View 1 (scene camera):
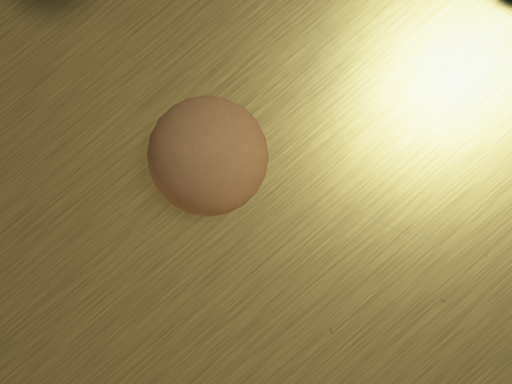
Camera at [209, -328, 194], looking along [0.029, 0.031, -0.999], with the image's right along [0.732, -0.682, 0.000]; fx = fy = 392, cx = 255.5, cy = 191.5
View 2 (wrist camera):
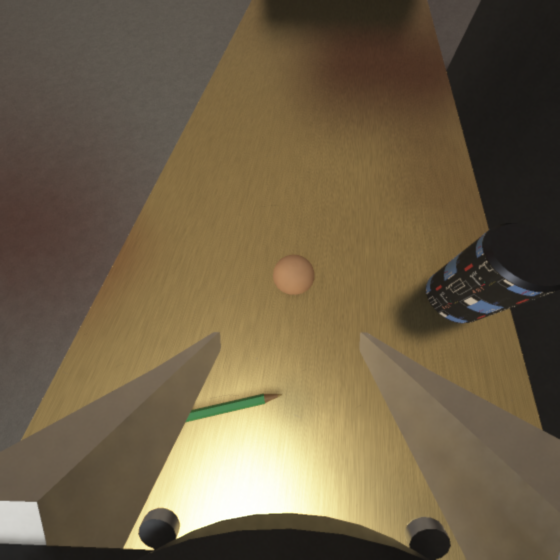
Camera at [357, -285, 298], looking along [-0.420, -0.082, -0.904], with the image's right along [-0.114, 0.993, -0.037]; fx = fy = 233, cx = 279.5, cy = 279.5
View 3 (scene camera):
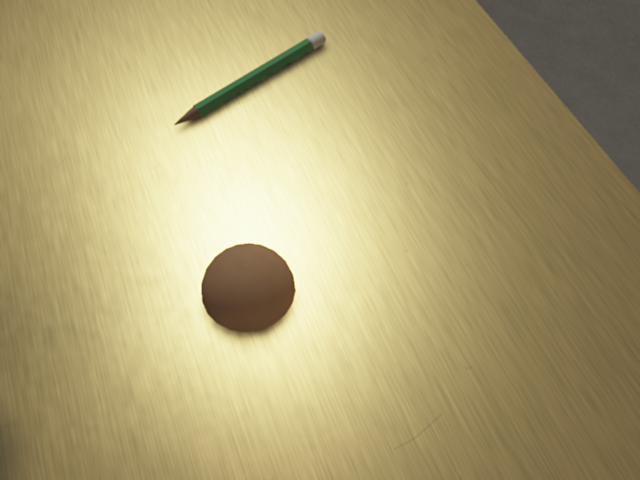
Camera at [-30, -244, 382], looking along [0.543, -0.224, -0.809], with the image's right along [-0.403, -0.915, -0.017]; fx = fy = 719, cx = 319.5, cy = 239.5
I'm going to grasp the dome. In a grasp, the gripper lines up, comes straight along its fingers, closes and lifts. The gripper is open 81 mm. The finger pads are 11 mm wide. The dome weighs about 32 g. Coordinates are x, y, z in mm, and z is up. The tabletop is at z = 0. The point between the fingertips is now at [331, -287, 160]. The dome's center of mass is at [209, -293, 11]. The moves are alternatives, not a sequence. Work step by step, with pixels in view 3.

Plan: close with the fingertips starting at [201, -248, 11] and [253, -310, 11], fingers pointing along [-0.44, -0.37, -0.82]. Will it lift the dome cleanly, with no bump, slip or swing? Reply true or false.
Open fingertips: [179, 317] and [246, 219]
Their height above the table: 11 mm
Way in: clear.
The fingers overlap it by 6 mm from their tips.
They meet a corner or a slope.
That's too steep for friction to hold.
Answer: false

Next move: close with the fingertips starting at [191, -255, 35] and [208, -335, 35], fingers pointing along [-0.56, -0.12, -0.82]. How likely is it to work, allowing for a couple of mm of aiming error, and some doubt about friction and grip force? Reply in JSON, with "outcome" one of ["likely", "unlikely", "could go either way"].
Open fingertips: [190, 305] and [308, 236]
Their height above the table: 35 mm
Way in: clear.
Between the pads: nothing. They close 3 mm short of it.
Answer: {"outcome": "unlikely"}
